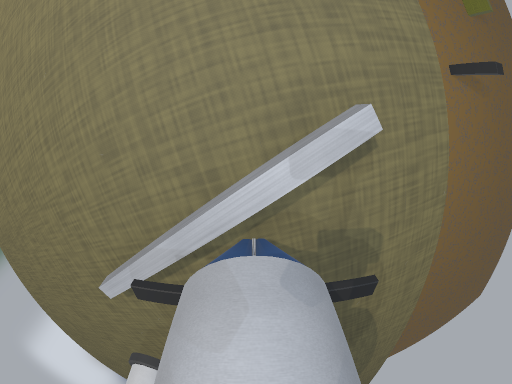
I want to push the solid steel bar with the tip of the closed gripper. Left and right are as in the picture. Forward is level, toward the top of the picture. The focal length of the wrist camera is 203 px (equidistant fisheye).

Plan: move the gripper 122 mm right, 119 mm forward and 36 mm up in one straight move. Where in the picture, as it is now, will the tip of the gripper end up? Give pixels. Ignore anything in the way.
[466, 77]

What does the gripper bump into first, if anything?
Nothing

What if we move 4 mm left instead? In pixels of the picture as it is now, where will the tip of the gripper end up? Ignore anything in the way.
[247, 243]
